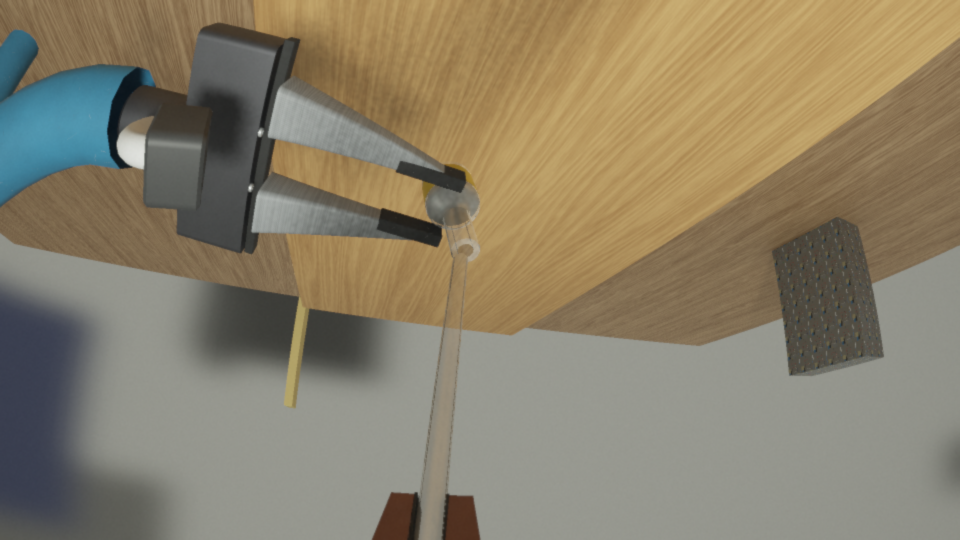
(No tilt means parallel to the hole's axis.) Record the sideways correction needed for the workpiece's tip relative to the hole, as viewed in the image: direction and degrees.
Left, 10°
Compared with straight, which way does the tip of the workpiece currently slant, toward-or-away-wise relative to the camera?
Away from the camera
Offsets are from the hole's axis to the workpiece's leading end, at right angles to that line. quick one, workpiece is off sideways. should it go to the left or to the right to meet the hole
to the right
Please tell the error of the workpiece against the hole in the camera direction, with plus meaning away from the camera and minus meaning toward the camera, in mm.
+1.4 mm
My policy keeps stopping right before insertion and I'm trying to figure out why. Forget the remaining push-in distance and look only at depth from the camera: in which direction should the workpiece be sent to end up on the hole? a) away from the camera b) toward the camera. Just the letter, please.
b
